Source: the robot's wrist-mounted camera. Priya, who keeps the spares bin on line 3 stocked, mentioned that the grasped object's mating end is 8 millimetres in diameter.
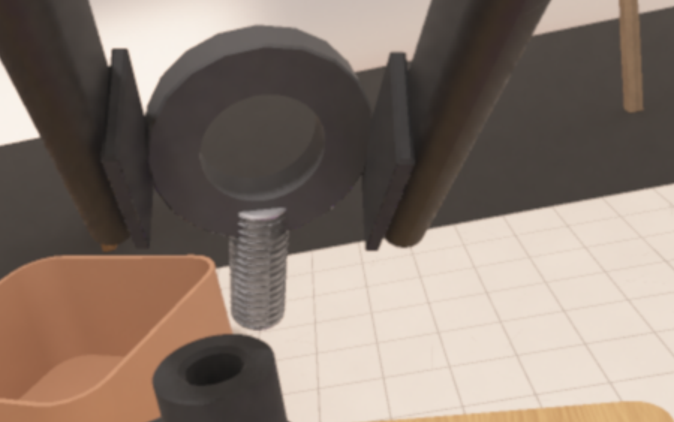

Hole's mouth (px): (212, 364)
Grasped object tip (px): (257, 311)
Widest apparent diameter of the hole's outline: 61 px
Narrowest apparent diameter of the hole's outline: 31 px
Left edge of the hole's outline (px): (183, 371)
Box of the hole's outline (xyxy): [183, 348, 242, 382]
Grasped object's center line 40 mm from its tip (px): (260, 57)
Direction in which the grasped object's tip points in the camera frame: [-0.02, 0.78, 0.63]
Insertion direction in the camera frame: [0.17, 0.92, 0.36]
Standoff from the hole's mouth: 5.1 mm
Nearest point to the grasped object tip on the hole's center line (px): (205, 333)
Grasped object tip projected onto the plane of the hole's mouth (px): (264, 342)

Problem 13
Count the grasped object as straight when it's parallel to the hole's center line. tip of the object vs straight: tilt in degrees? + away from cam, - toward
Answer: +19°

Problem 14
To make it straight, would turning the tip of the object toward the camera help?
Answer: Yes

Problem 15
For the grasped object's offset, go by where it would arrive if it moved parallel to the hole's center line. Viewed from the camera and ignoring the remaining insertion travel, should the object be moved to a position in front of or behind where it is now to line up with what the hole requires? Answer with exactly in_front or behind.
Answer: in_front

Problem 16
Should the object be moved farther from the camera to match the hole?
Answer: No

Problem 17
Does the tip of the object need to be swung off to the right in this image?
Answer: Yes.

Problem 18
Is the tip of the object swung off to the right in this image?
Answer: No.
